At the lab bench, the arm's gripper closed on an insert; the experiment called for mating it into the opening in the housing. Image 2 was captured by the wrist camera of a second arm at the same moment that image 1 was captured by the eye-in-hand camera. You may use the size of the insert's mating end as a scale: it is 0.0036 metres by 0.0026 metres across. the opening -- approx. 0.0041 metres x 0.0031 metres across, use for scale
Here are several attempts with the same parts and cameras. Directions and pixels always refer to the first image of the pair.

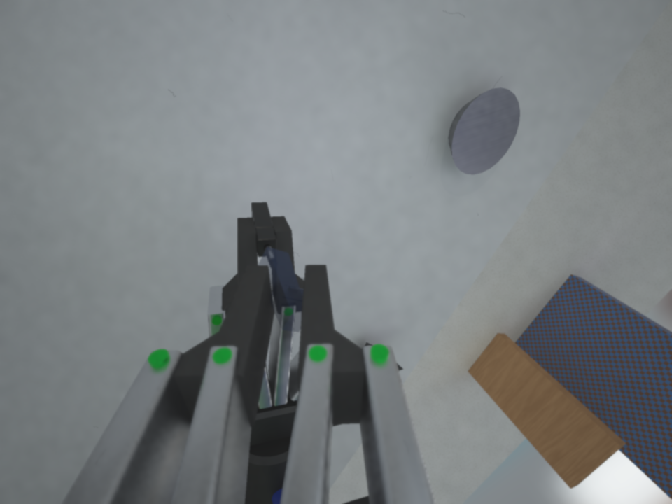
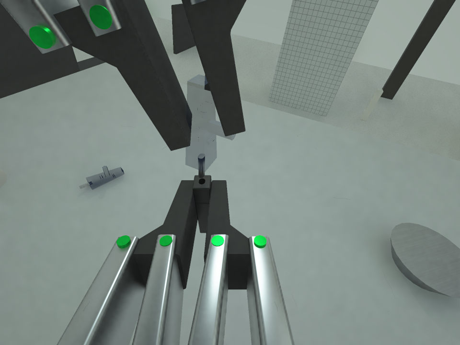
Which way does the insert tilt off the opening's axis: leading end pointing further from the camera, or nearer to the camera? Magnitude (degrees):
1 degree nearer
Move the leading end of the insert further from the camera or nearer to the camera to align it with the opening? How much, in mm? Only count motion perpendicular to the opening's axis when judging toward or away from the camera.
1.2 mm further
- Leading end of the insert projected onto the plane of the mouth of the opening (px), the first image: (267, 246)
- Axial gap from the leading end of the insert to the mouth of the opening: 2.7 mm

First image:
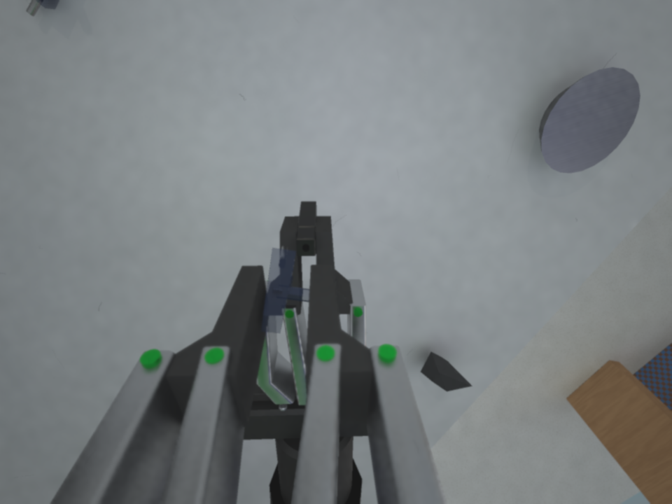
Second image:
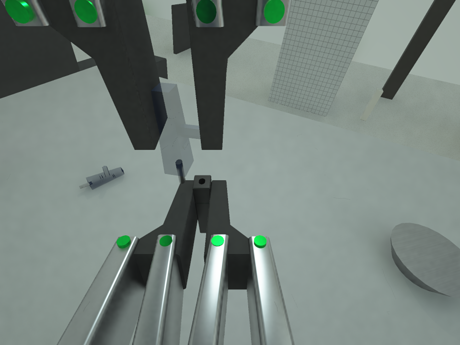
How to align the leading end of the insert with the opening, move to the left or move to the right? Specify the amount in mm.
9.2 mm right
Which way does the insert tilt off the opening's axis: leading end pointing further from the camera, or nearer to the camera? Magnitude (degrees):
1 degree further
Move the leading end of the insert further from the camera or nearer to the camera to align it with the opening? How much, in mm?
1.7 mm nearer
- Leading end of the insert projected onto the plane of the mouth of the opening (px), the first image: (284, 248)
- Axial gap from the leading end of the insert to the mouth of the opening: 0.2 mm
